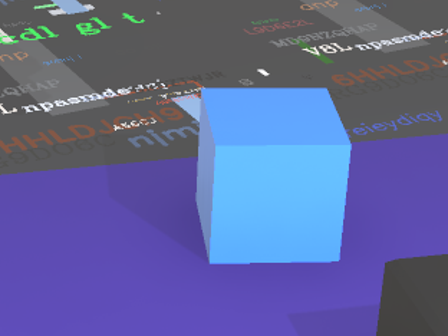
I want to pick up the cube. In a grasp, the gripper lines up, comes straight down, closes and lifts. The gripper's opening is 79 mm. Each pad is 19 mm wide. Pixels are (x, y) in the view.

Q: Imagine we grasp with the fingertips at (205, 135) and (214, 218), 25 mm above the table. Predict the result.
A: It's held firmly, and lifts cleanly.
